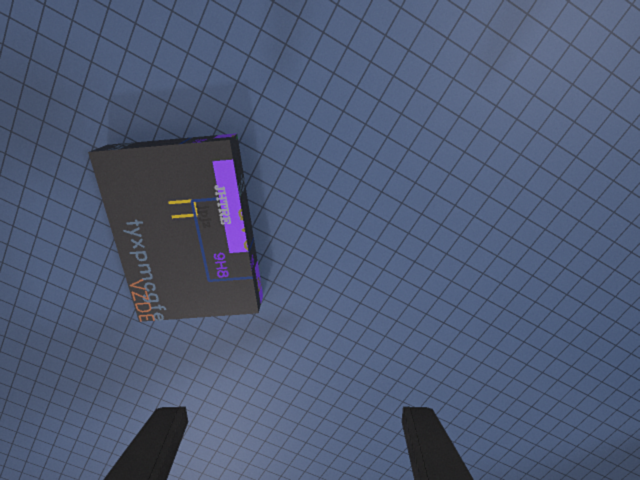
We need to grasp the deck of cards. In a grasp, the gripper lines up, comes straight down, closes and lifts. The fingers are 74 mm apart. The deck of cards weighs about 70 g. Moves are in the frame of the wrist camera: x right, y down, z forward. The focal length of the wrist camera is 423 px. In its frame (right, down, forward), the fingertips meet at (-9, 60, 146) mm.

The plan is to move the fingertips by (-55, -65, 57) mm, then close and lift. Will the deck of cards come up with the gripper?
Yes.

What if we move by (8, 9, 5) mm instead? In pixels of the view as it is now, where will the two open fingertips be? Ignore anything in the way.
(215, 433) and (422, 434)

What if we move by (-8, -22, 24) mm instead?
(186, 333) and (370, 332)

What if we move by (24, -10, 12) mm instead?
(262, 372) and (461, 372)

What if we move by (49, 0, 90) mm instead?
(326, 347) and (458, 347)

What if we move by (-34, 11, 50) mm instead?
(147, 393) and (306, 393)

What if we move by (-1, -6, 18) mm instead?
(199, 379) and (390, 379)
